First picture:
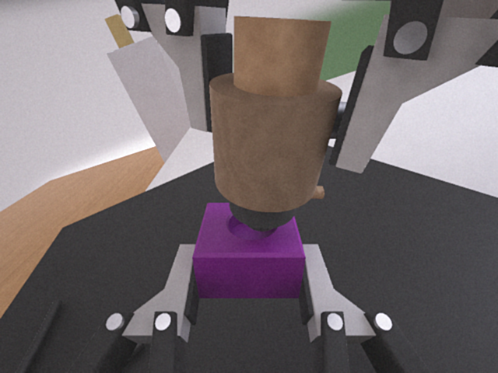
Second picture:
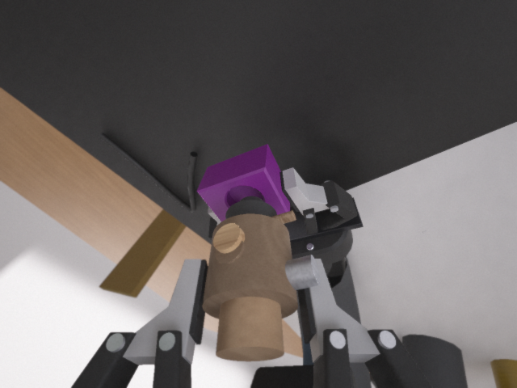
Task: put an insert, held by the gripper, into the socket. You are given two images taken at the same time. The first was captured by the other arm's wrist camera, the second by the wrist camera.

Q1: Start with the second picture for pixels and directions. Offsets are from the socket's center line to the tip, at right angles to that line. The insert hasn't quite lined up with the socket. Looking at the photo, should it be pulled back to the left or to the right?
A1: It should be pulled back to the left.
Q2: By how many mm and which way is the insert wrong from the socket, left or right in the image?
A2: 3.7 mm right
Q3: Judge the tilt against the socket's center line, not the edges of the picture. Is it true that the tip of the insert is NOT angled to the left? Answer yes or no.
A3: no
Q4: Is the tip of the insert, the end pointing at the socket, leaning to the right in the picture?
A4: No
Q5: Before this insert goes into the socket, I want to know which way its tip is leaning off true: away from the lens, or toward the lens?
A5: Toward the lens
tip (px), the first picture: (260, 218)
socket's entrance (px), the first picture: (252, 221)
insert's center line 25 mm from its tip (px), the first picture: (266, 165)
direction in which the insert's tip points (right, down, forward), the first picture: [-0.04, 0.80, 0.60]
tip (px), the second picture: (251, 205)
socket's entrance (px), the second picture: (244, 201)
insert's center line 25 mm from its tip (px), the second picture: (251, 247)
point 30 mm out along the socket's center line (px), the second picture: (236, 248)
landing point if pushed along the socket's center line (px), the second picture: (252, 201)
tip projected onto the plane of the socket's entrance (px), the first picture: (260, 223)
